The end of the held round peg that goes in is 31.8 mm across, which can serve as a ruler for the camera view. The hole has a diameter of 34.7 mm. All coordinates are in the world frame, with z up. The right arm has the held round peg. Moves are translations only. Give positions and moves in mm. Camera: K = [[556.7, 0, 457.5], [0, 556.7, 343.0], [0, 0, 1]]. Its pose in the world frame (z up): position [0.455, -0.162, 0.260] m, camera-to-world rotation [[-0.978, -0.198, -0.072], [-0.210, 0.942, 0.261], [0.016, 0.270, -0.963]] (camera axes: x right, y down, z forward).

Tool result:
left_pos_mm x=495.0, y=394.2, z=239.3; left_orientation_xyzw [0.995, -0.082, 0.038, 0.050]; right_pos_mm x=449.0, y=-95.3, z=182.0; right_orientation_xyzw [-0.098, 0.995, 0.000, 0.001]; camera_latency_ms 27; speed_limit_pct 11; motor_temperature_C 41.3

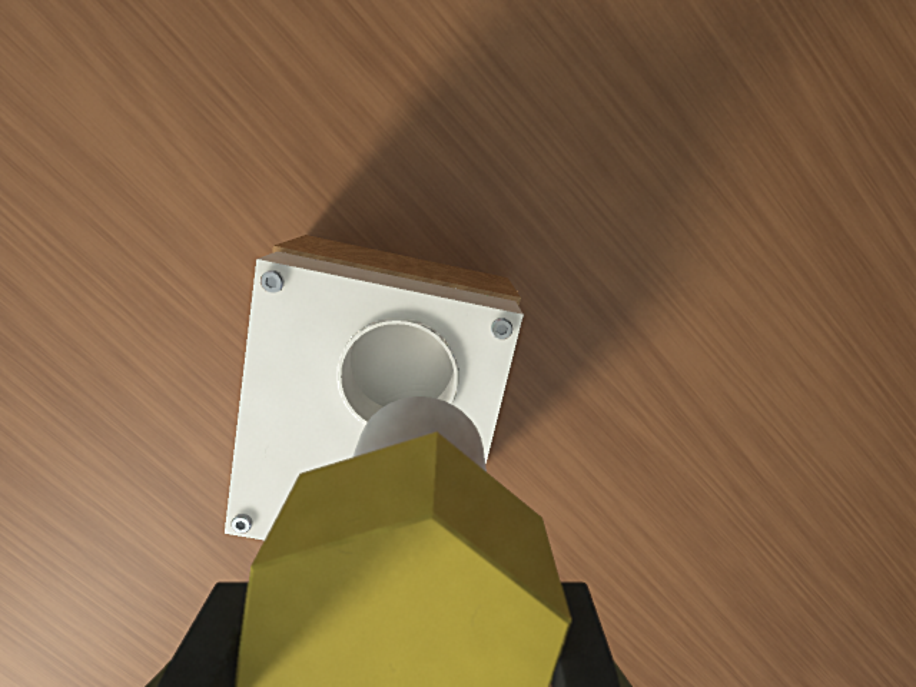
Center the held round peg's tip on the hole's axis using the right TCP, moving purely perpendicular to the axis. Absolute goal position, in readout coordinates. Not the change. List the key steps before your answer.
Now at x=449.0, y=-95.3, z=182.0
Move by x=10.1, y=-6.4, z=0.0
x: 449.0 + 10.1 = 459.1
y: -95.3 - 6.4 = -101.7
z: 182.0 + 0.0 = 182.0
Final answer: x=459.1, y=-101.7, z=182.0
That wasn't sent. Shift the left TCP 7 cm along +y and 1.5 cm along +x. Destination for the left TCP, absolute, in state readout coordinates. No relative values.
x=510.0, y=464.2, z=239.3
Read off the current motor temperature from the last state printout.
41.3 C
